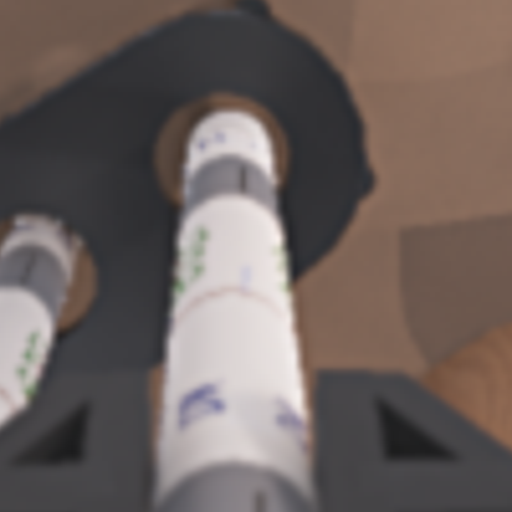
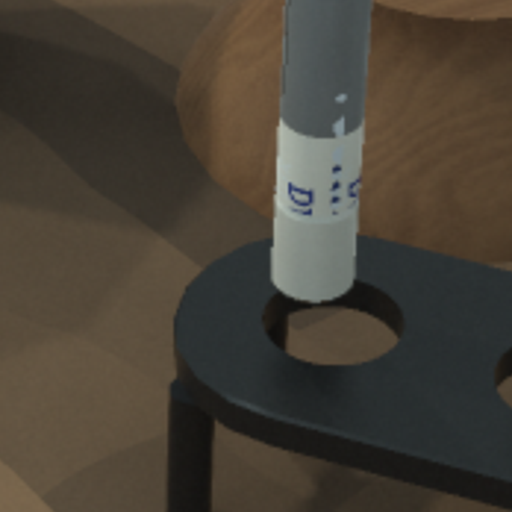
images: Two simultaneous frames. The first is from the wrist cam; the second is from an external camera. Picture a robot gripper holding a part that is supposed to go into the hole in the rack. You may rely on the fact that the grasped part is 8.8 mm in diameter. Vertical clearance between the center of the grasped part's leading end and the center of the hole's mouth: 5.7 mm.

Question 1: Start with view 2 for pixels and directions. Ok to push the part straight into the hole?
Not yet. Shift the part 2.5 mm to the right. Then push it straight in.

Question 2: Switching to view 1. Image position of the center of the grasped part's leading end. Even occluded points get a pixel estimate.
(229, 149)

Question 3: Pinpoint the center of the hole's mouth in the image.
(221, 161)

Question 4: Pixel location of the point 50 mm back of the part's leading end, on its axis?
(231, 285)

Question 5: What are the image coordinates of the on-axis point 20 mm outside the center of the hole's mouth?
(221, 205)

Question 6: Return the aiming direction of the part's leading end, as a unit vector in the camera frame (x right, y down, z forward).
[0.01, -0.06, 1.00]

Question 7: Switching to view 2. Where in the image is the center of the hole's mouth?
(333, 320)

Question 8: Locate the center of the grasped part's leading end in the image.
(312, 283)

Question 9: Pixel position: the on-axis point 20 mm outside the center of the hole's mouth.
(342, 169)

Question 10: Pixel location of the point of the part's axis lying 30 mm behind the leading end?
(325, 48)

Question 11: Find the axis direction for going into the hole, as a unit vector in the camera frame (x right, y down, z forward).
[-0.07, 0.85, 0.52]

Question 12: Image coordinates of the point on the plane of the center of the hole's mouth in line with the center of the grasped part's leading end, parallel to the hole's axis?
(309, 325)

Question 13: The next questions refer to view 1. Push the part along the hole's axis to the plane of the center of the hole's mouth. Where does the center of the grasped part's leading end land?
(229, 139)
